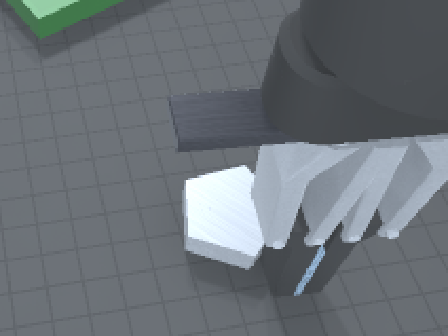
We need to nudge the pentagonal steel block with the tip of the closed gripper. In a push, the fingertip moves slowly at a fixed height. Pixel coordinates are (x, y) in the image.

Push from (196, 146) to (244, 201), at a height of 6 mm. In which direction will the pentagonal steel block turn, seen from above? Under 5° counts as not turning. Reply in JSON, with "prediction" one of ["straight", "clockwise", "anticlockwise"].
{"prediction": "clockwise"}
